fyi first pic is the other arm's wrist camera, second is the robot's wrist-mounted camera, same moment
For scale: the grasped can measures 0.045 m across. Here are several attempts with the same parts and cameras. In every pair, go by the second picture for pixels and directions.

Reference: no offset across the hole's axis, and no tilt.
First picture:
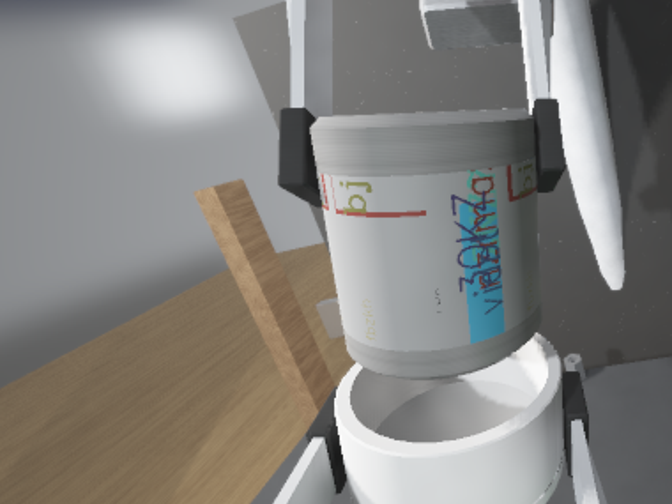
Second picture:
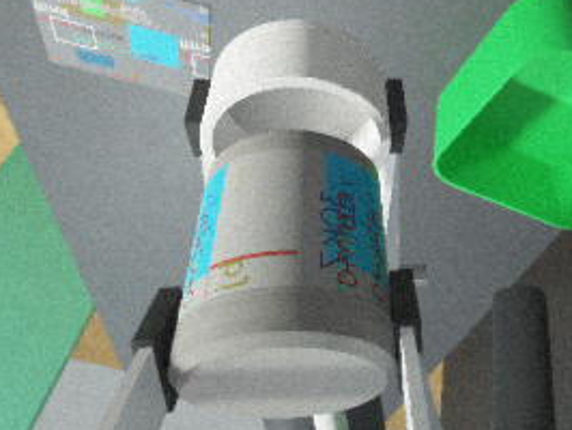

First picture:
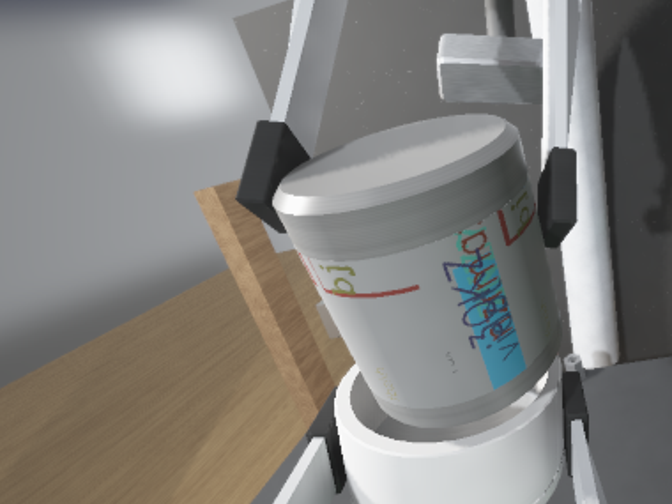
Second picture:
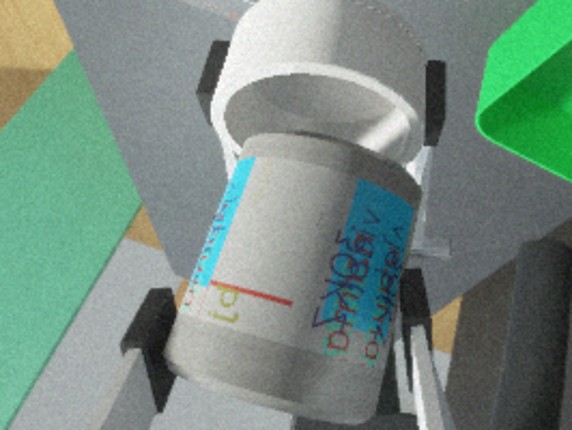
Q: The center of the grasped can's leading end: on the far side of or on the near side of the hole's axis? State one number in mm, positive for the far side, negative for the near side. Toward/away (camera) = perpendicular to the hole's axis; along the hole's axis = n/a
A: +2.2
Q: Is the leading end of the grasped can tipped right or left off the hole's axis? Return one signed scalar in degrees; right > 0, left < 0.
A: +9
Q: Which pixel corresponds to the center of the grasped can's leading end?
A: (334, 166)
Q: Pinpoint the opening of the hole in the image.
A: (318, 133)
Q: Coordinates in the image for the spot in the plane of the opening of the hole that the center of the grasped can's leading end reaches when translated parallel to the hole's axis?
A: (338, 141)

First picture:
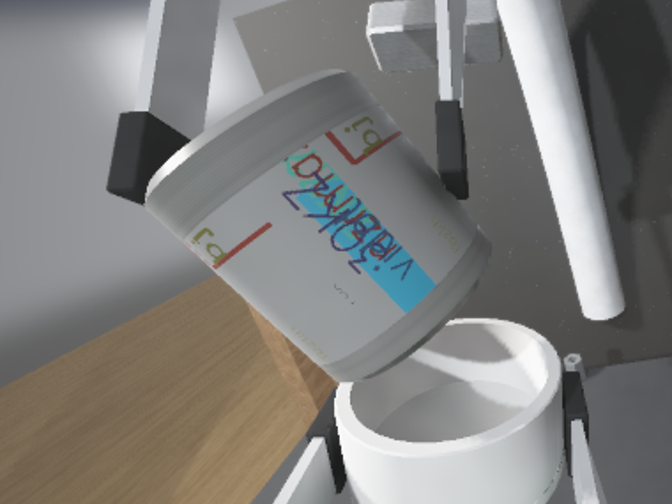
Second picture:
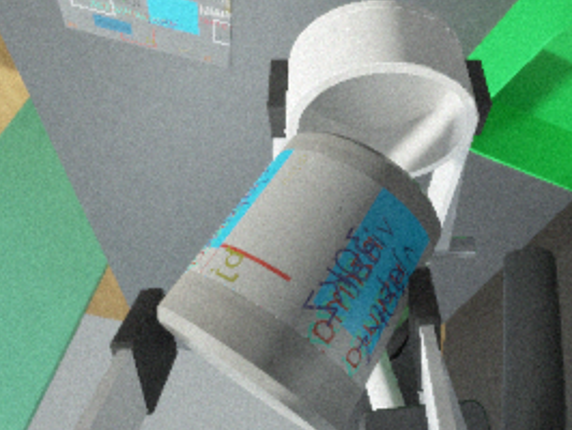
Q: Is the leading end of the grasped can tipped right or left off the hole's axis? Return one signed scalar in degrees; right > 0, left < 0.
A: +33
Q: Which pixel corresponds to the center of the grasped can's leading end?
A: (364, 187)
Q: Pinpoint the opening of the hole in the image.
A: (382, 131)
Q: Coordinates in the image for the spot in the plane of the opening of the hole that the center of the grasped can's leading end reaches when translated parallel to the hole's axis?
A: (360, 132)

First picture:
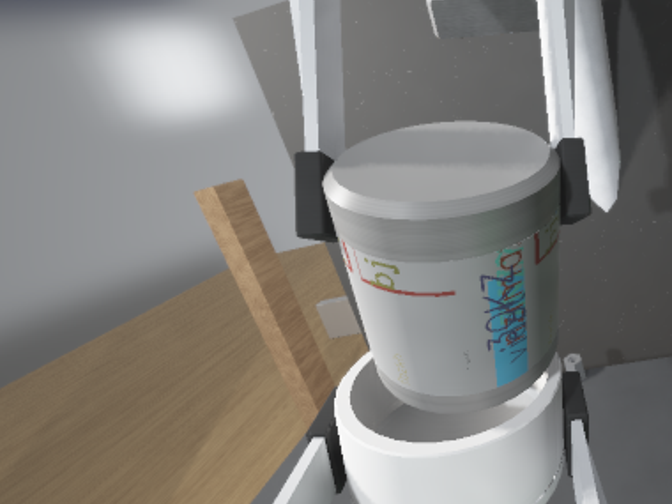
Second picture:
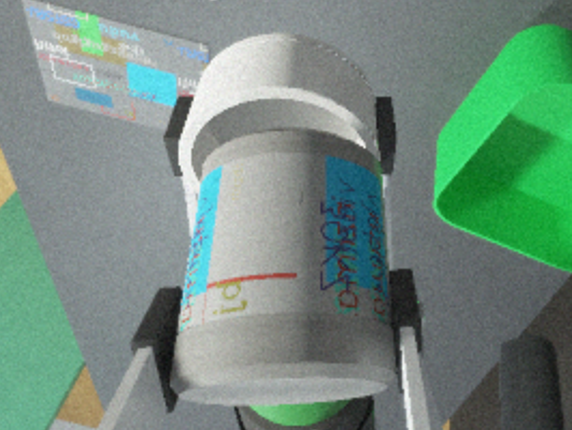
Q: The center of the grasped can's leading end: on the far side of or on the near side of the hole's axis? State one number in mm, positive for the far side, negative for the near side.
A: -4.7
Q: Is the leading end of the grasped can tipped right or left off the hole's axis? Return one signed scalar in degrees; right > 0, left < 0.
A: -2
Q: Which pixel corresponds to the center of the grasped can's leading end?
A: (294, 170)
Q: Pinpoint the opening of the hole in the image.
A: (281, 165)
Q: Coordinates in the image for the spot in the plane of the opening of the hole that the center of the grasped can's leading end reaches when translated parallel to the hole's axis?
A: (295, 154)

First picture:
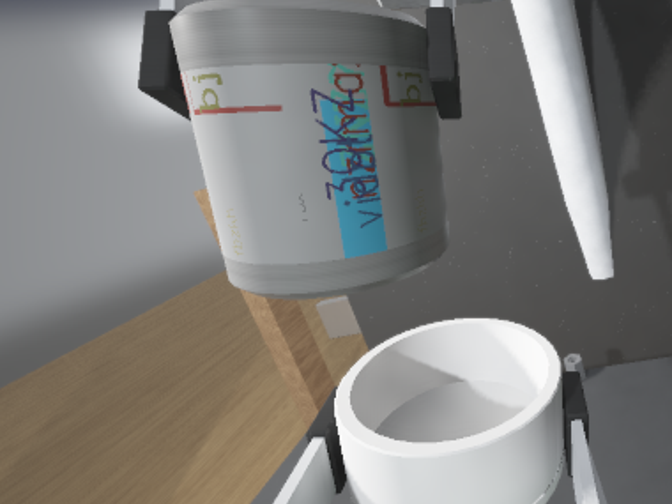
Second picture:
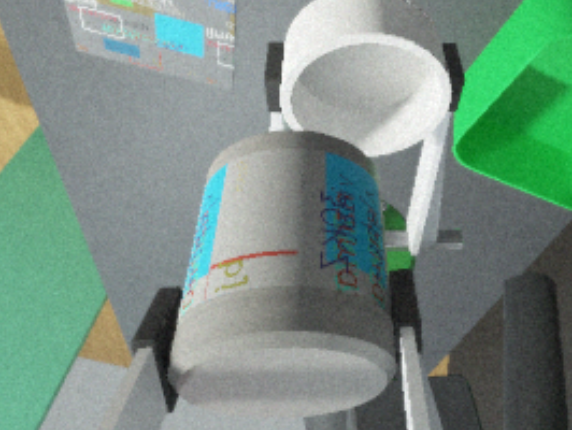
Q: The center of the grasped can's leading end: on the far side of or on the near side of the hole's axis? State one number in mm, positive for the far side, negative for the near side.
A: -0.4
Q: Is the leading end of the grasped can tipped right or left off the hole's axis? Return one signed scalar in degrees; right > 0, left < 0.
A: 0
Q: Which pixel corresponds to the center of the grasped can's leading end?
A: (295, 181)
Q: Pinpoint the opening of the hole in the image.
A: (366, 102)
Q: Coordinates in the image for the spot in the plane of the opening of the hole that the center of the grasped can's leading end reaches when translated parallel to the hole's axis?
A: (299, 102)
